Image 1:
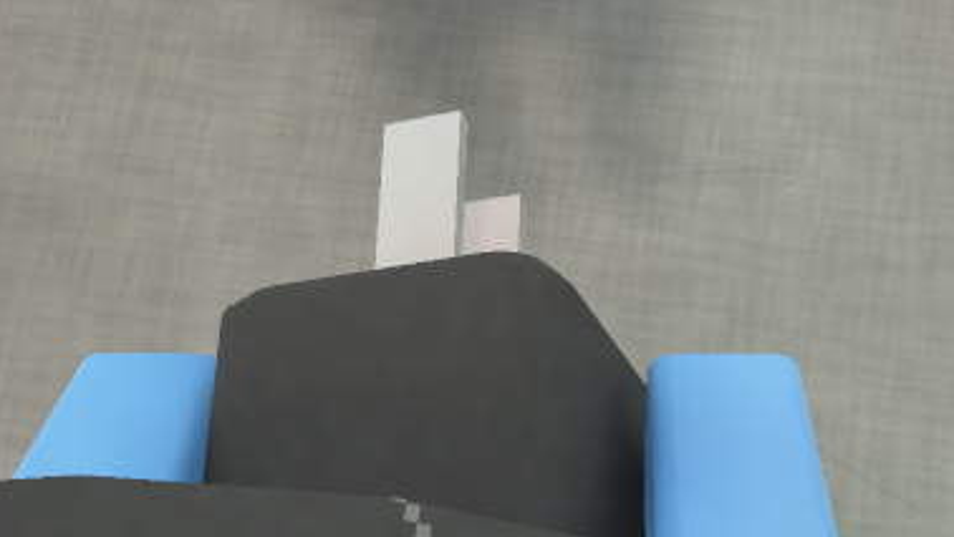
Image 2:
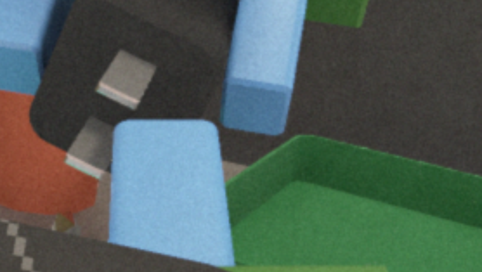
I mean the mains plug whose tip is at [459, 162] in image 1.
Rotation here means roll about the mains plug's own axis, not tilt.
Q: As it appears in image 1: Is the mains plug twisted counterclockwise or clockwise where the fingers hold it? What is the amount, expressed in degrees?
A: 18° counterclockwise
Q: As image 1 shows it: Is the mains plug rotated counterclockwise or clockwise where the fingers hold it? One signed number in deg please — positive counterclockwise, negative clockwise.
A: 18
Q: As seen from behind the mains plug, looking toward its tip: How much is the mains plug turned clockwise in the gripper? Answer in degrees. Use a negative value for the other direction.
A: -18
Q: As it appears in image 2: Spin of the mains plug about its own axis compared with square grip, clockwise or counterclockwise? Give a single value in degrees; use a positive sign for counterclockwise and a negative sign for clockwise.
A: -18
